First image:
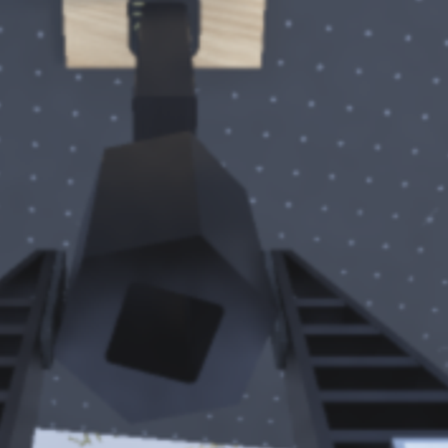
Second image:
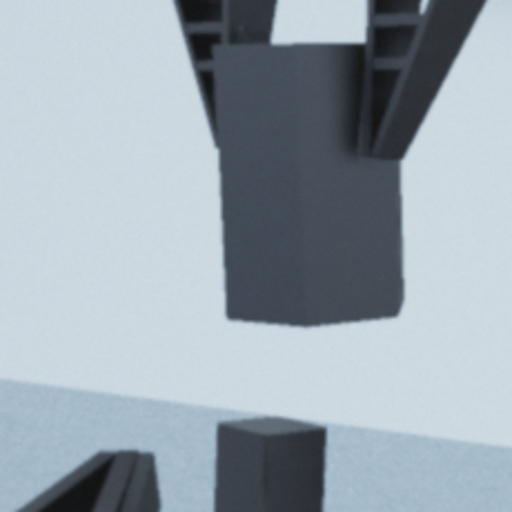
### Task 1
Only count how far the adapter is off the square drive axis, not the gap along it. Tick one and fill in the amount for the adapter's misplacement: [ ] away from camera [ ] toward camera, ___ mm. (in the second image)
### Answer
Away from camera, 5.1 mm
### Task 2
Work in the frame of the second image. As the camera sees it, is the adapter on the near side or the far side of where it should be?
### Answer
the far side
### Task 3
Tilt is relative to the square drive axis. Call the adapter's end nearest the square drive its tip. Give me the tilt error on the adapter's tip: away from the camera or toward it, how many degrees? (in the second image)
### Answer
Away from the camera, 4°
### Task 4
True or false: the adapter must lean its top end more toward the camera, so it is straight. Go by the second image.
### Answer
False
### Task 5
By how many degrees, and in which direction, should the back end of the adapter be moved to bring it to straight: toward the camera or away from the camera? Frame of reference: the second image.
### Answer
4°, away from the camera
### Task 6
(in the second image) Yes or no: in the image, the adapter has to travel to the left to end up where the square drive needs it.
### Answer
Yes
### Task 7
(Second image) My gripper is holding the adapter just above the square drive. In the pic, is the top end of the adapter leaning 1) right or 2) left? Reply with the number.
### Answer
2
